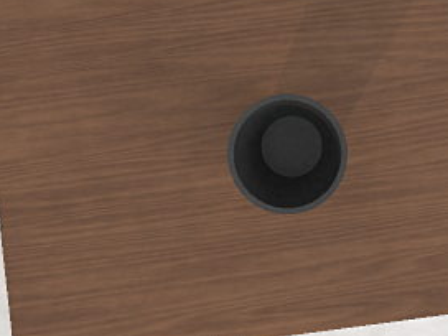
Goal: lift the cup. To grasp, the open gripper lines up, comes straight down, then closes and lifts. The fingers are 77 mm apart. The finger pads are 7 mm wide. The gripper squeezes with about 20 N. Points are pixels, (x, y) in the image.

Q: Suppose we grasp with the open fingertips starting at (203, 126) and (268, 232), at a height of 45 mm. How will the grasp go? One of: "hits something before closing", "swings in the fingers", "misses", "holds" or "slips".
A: slips
